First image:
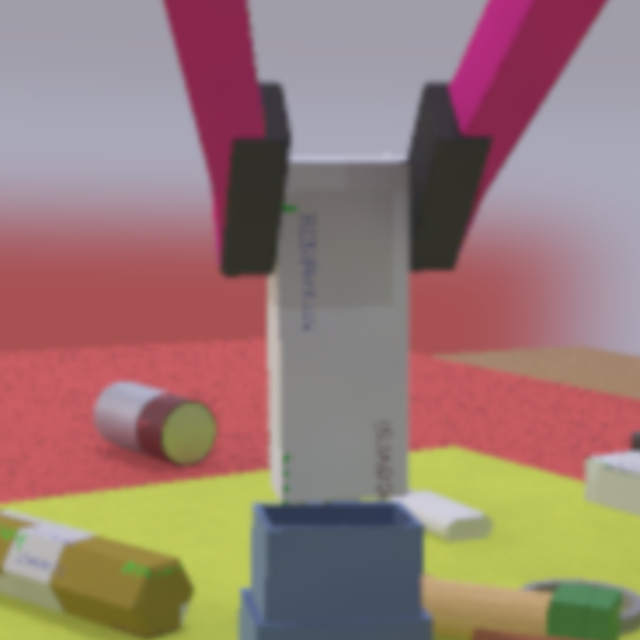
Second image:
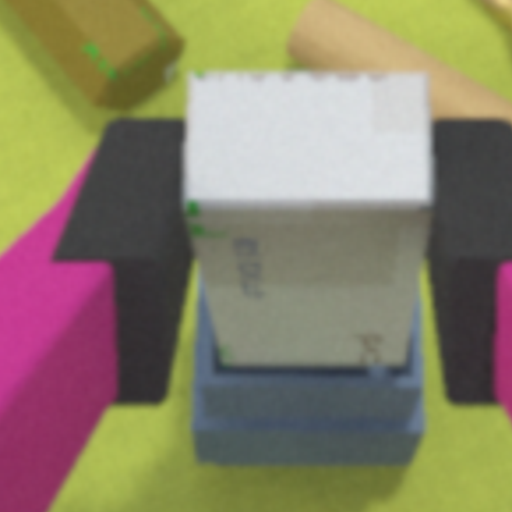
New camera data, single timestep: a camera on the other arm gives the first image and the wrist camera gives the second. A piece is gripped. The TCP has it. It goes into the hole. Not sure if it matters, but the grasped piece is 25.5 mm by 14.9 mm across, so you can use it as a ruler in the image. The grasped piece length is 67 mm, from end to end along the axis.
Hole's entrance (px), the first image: x=336, y=514
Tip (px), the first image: x=338, y=491
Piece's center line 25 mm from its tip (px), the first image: x=337, y=370
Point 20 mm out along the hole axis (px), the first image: x=339, y=418
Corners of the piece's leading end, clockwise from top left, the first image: x=274, y=486, x=388, y=479, x=404, y=497, x=284, y=504
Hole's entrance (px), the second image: x=313, y=312
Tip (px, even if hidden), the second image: x=314, y=312
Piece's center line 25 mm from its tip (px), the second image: x=312, y=259
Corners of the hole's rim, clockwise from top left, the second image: x=216, y=250, x=409, y=253, x=413, y=377, x=211, y=374
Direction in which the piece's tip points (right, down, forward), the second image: [0.00, 0.47, 0.88]
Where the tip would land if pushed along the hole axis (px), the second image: x=312, y=322
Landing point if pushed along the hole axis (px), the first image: x=337, y=516

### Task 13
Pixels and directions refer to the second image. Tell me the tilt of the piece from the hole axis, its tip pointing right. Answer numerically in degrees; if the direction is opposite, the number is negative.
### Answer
2.2

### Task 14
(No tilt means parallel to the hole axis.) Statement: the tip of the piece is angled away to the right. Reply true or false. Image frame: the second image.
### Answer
true

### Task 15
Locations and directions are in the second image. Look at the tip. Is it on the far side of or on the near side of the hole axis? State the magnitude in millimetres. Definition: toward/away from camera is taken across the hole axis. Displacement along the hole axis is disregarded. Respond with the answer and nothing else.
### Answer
1.5 mm to the near side

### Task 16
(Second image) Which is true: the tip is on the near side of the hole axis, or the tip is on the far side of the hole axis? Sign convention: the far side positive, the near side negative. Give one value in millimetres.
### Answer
-1.5

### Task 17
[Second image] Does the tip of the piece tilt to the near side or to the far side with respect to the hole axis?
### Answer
Far side

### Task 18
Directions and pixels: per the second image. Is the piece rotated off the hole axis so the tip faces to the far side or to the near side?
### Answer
Far side
